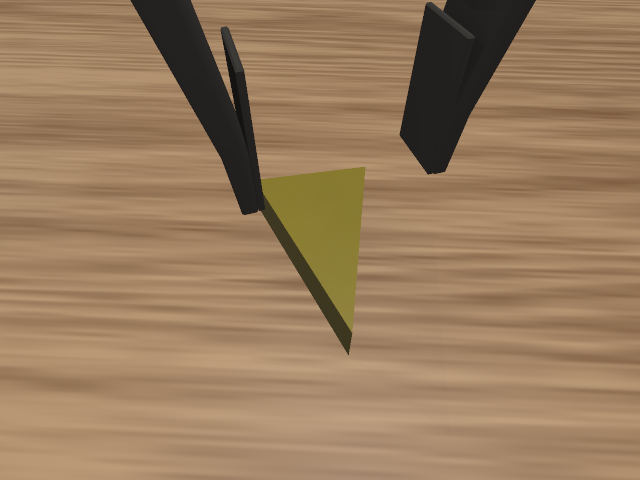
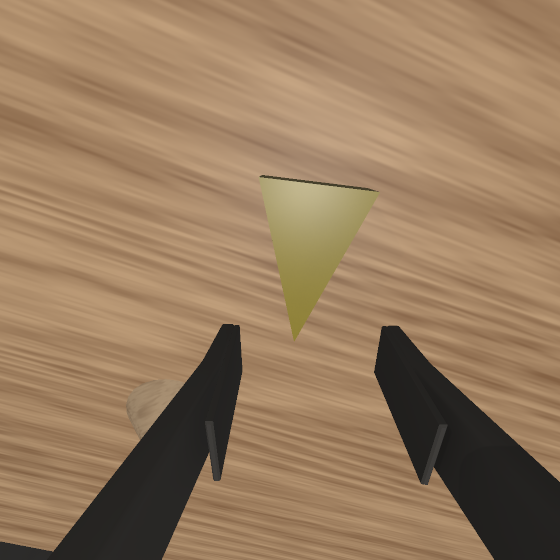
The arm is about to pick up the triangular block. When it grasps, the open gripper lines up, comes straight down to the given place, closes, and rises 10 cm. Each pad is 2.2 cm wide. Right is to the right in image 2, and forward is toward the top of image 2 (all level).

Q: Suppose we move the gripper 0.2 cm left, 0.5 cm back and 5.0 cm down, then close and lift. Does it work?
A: No.

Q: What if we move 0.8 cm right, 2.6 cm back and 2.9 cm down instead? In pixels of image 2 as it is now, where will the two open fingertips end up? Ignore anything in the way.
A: (266, 354) and (368, 355)

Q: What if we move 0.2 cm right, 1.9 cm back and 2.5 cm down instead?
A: (254, 347) and (360, 348)

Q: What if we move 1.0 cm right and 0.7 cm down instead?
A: (268, 337) and (396, 339)

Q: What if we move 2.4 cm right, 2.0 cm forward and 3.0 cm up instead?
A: (311, 359) and (515, 361)
